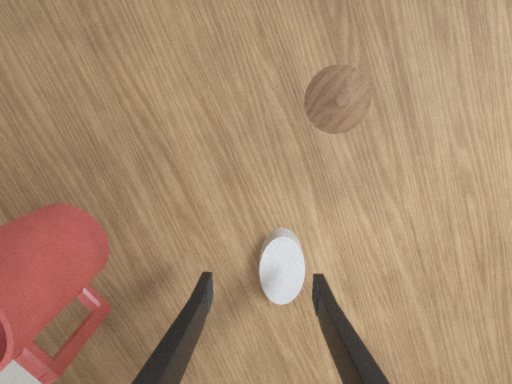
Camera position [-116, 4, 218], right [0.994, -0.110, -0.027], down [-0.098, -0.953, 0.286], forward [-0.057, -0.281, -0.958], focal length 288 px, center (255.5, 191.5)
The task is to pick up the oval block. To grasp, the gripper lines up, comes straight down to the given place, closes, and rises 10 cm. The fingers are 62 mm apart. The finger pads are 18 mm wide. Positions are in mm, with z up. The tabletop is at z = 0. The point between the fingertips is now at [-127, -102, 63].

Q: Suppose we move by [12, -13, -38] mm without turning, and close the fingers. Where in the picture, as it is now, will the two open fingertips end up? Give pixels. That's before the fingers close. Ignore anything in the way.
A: [239, 268] and [320, 269]

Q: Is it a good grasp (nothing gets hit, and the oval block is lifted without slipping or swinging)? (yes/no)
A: no

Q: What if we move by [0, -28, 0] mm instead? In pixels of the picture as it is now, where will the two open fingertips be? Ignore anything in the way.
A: [219, 321] and [314, 323]

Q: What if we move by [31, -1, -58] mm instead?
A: [262, 239] and [338, 240]

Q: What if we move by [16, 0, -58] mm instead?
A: [244, 240] and [321, 241]
